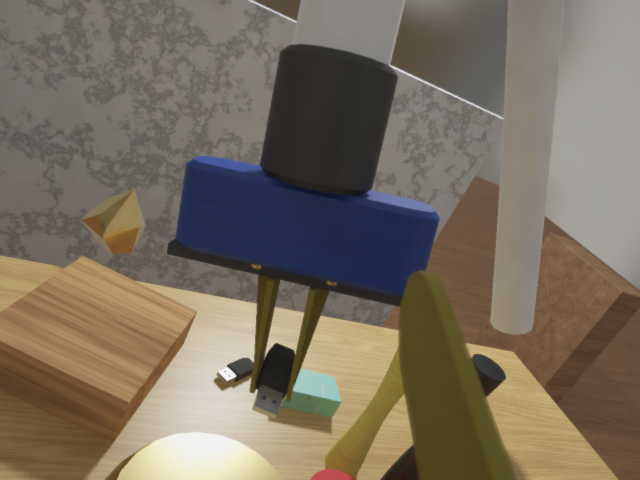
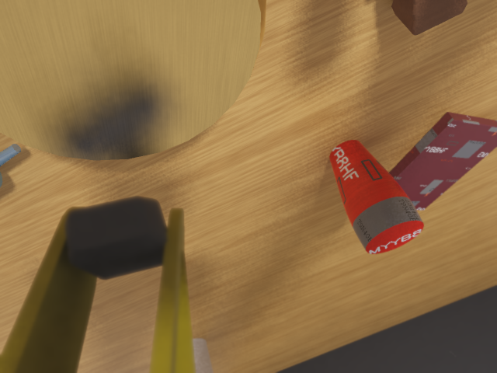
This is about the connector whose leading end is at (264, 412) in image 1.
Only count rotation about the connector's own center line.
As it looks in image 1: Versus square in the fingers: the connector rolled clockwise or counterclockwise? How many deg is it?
Clockwise, 15°
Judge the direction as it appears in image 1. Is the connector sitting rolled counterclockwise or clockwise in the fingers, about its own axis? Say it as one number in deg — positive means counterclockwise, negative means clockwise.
-15
